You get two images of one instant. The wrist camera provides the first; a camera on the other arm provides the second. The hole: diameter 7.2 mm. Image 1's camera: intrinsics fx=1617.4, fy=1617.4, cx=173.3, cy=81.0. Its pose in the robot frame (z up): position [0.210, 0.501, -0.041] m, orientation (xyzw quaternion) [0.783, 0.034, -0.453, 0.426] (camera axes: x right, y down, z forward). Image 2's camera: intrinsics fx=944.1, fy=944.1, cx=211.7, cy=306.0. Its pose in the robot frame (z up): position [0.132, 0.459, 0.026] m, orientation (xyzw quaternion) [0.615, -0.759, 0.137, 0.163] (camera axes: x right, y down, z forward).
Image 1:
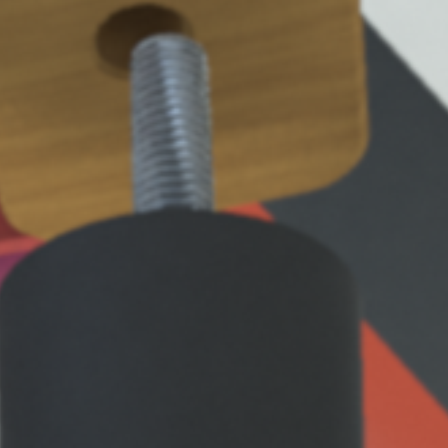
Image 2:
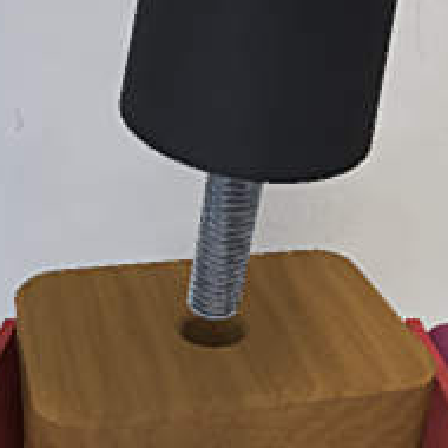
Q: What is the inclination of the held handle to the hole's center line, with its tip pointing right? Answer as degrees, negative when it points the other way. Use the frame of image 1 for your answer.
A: 9
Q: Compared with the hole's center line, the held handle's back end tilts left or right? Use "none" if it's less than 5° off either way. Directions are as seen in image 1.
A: Left
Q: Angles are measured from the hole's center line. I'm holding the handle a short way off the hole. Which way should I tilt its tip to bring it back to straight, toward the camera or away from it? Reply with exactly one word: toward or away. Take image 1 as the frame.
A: away
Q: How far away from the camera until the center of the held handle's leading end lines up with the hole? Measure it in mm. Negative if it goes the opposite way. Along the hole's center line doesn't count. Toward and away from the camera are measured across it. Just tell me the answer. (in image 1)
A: -0.4
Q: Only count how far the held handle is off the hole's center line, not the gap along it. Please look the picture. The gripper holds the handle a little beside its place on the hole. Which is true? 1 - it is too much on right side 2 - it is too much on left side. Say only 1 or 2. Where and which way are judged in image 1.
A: 1
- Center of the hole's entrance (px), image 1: (141, 42)
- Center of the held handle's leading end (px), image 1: (168, 58)
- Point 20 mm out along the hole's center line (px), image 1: (185, 240)
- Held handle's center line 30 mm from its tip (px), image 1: (180, 405)
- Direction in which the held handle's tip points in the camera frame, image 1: [-0.03, -0.76, 0.65]
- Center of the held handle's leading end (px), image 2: (212, 304)
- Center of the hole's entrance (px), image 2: (212, 327)
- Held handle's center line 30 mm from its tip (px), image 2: (258, 52)
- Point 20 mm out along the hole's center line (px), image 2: (221, 159)
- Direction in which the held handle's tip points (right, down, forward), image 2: [-0.14, 0.79, 0.60]
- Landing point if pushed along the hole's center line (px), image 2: (211, 318)
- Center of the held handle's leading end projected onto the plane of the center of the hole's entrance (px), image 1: (164, 41)
